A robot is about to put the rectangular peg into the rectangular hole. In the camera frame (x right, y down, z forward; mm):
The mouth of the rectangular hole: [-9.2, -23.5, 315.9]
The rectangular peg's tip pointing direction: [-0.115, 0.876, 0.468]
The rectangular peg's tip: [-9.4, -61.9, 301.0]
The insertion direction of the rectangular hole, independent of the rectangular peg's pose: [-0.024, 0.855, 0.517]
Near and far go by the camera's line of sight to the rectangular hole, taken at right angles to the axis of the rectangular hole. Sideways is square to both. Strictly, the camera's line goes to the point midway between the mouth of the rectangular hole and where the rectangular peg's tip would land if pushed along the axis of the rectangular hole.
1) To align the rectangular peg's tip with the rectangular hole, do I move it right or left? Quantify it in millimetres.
right, 0.9 mm

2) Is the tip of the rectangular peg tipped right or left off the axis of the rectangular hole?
left

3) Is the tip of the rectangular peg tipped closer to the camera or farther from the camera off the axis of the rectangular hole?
closer

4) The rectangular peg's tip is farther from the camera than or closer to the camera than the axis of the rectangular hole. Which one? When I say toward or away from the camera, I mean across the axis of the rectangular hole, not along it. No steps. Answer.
farther
